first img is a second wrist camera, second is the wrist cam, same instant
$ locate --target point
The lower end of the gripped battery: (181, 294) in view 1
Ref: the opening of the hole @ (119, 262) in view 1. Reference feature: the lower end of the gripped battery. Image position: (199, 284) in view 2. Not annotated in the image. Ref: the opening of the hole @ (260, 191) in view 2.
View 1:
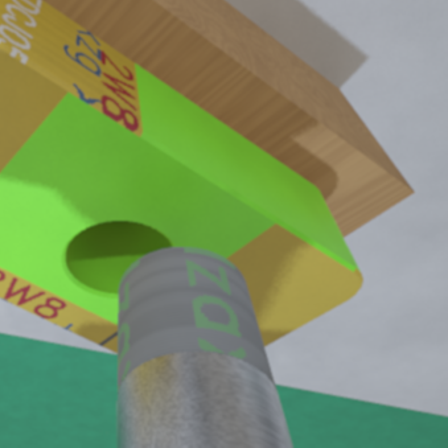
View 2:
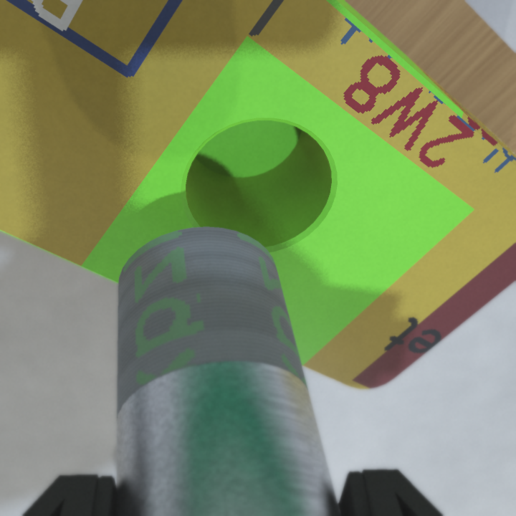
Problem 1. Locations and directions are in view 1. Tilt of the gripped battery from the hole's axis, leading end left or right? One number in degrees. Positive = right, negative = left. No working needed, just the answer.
+1
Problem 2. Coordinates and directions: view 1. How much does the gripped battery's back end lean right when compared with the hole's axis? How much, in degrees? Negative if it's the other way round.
-1
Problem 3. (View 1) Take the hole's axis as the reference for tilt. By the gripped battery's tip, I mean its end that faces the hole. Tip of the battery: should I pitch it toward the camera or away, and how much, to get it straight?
Toward, 7°
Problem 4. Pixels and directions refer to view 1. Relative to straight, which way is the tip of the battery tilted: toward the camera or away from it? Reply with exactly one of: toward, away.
away
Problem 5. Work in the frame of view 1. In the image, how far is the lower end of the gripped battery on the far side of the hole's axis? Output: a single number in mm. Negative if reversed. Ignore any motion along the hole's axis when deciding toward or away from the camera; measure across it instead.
-6.5
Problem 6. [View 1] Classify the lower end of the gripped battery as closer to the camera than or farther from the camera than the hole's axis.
Closer
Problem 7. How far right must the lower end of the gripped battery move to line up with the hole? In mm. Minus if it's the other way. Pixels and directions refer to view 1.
-12.8
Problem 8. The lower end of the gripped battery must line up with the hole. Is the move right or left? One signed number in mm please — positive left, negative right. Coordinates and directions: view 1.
+12.8
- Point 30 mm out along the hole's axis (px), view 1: (124, 384)
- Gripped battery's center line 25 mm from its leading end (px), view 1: (196, 408)
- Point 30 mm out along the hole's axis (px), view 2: (288, 305)
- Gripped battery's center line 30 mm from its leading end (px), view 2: (220, 456)
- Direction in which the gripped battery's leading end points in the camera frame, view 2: [-0.16, -0.70, 0.69]
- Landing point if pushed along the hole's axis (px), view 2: (195, 232)
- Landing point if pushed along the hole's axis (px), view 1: (173, 240)
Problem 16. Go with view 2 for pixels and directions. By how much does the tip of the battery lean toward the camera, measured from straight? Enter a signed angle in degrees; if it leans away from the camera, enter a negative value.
7°
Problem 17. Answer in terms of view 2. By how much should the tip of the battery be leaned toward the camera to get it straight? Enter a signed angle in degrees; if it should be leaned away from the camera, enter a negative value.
-7°
